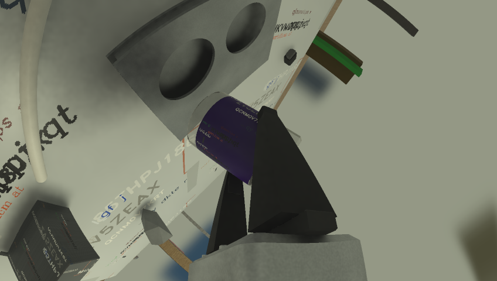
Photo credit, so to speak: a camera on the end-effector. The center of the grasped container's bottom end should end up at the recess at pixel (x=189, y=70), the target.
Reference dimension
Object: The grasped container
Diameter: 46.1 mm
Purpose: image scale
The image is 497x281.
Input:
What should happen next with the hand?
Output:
Swing the grasped container's rear end 8 deg toward the bottom of the picture and 6 deg further from the camera, pivoting on its leading end. Shift the grasped container 18 mm toward the top of the picture and 20 mm nearer to the camera. Then push it straight in.
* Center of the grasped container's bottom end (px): (207, 118)
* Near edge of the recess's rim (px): (172, 53)
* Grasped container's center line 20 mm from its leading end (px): (227, 131)
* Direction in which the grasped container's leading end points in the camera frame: [-0.82, -0.52, 0.25]
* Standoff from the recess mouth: 27 mm
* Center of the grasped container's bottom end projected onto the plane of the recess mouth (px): (184, 98)
